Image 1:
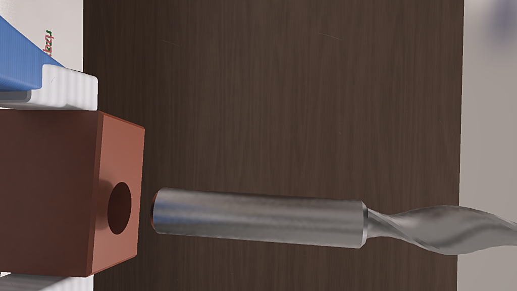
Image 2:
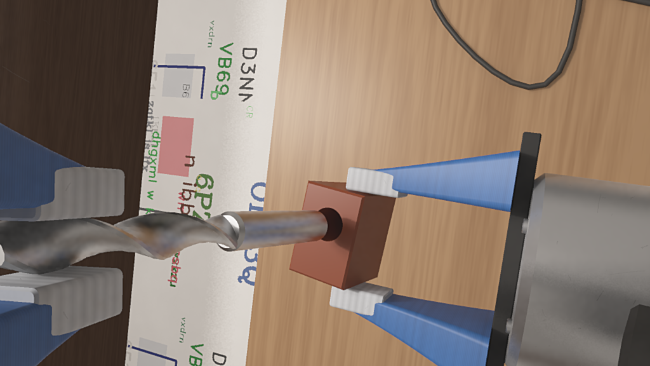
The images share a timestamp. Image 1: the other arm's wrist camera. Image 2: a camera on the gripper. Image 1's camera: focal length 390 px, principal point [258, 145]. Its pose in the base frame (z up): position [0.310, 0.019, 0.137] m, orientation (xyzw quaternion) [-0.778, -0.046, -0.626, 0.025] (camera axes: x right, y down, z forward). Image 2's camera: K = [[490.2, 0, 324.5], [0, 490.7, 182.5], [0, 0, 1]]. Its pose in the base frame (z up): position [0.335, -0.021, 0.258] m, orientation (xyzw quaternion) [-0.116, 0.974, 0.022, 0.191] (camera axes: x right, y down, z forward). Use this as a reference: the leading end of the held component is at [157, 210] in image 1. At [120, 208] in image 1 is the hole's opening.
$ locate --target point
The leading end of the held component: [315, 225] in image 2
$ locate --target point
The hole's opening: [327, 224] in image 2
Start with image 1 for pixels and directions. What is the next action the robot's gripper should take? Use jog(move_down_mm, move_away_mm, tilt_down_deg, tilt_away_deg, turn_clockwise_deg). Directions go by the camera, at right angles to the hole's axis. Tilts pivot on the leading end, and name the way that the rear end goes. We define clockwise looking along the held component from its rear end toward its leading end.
jog(-0.1, 0.1, -1, 0, 0)

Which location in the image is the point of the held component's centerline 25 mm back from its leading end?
[256, 216]

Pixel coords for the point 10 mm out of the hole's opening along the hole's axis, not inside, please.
[158, 209]

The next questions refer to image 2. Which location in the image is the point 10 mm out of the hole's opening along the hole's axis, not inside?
[314, 225]

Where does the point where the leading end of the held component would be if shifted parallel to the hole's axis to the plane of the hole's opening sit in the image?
[327, 224]

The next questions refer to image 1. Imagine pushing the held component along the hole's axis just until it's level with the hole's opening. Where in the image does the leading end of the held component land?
[120, 208]

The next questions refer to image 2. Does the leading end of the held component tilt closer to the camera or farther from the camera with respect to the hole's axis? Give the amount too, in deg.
0°
